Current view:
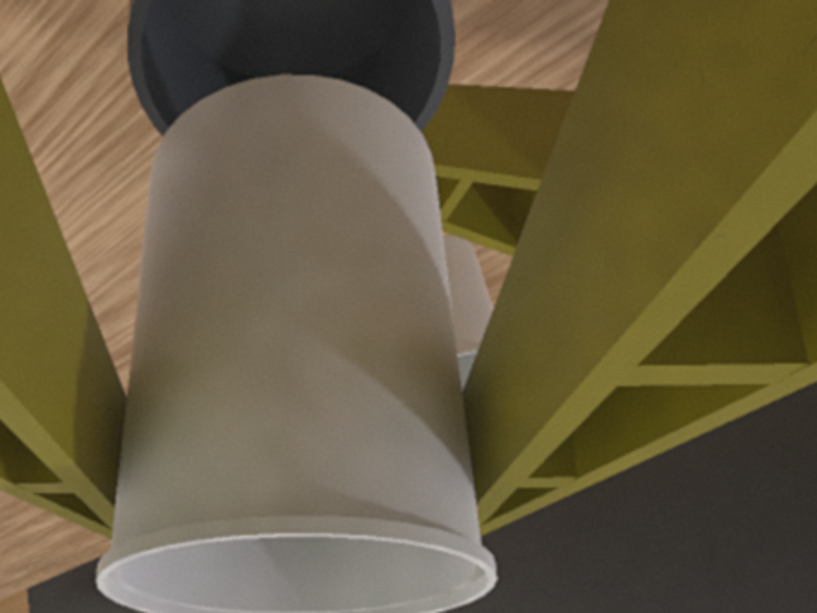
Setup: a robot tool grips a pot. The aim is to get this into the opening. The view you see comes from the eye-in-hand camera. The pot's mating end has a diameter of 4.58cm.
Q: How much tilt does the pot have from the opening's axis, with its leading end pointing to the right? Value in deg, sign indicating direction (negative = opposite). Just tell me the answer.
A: 0.0
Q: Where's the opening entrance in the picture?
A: [290, 73]
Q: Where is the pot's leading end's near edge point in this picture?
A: [290, 75]
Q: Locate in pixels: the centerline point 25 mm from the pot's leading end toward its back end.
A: [293, 333]
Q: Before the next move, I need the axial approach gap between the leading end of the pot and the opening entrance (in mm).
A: 26.0 mm
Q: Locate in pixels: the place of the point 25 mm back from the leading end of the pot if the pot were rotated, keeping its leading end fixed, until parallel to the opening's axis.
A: [293, 333]
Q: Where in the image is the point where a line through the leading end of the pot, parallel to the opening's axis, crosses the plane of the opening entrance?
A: [290, 73]
